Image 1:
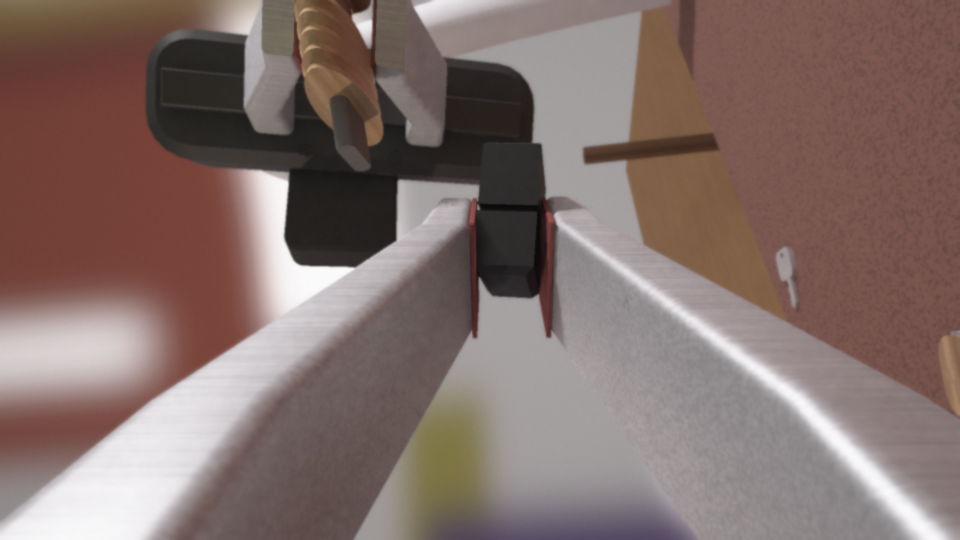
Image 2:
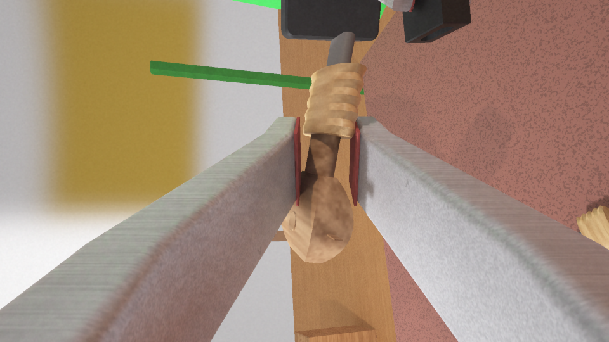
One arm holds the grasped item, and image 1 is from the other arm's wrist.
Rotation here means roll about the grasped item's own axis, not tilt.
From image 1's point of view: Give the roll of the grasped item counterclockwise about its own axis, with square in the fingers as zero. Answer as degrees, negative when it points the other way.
20

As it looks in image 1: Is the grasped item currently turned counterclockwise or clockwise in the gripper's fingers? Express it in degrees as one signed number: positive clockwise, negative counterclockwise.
-20
